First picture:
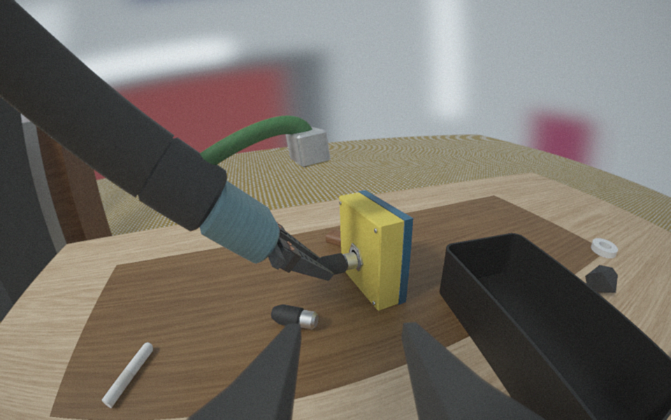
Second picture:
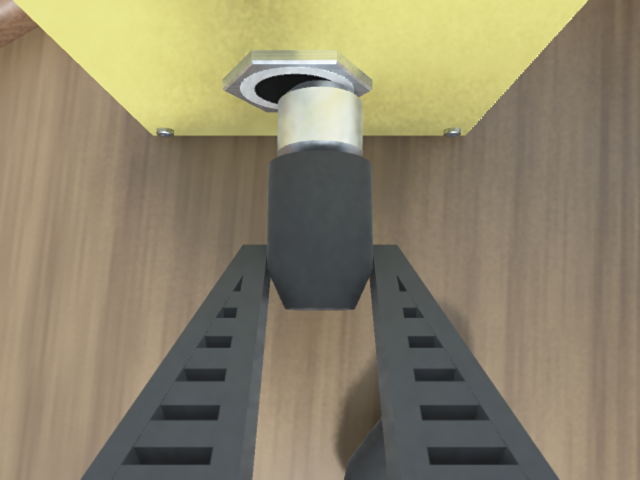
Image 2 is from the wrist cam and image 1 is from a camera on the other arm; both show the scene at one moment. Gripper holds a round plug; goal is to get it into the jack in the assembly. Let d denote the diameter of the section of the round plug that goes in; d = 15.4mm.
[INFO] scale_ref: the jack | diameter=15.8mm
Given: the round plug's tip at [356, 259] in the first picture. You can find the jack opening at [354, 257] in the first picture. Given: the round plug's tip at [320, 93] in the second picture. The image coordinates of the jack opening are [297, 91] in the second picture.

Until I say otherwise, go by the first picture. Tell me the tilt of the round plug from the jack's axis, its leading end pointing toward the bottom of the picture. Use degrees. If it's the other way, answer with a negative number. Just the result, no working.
3
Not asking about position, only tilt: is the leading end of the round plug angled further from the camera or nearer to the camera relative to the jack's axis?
Further
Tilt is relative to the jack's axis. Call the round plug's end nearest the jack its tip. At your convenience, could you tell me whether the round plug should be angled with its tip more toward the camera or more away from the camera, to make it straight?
Toward
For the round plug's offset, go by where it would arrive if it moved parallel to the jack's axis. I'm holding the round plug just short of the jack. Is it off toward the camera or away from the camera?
It's off toward the camera.
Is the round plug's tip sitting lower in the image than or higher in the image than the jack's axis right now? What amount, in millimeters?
2.4 mm lower
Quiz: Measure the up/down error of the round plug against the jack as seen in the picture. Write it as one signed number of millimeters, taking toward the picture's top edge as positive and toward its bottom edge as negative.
-2.4 mm
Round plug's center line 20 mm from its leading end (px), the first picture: [336, 264]
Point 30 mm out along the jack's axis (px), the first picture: [324, 265]
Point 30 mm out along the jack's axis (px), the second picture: [296, 254]
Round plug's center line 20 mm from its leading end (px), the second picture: [320, 199]
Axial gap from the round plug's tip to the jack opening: 0.5 mm
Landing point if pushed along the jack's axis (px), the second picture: [320, 91]
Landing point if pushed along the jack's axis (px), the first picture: [356, 259]
